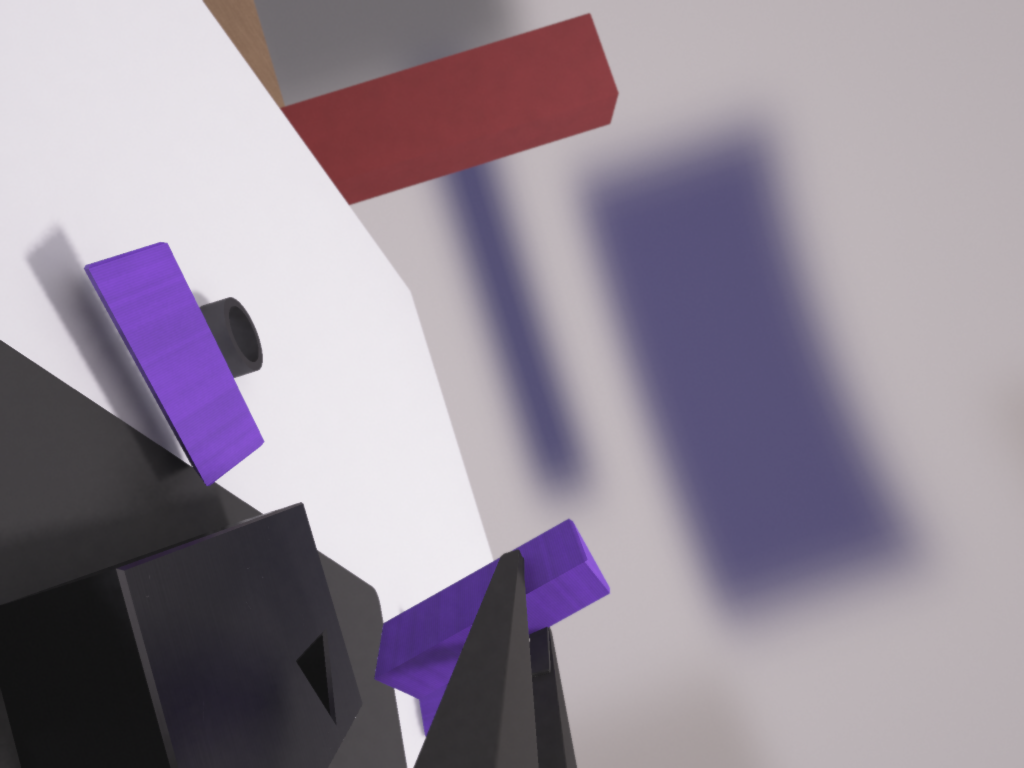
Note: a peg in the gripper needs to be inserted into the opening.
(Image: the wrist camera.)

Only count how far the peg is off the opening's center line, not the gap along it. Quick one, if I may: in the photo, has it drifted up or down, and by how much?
Down, 4.7 mm
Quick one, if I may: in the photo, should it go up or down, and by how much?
Up, 4.7 mm
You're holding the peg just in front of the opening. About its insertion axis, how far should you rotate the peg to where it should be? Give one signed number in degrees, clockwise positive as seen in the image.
+20°
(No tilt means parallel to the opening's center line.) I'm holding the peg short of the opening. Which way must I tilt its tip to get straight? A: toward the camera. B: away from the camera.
A
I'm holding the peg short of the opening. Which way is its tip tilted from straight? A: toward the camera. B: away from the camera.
B
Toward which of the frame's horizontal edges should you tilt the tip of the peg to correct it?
Toward the top edge
